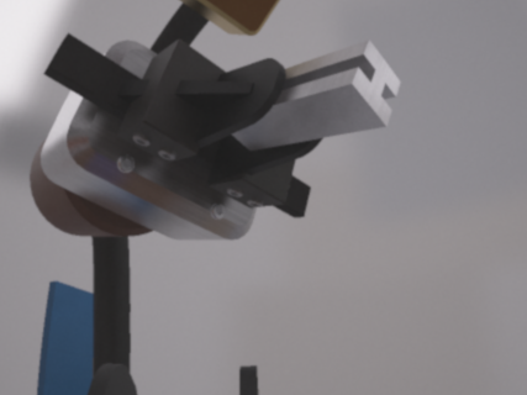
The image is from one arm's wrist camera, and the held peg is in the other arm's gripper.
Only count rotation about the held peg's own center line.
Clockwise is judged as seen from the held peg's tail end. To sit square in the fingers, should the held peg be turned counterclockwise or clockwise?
Clockwise
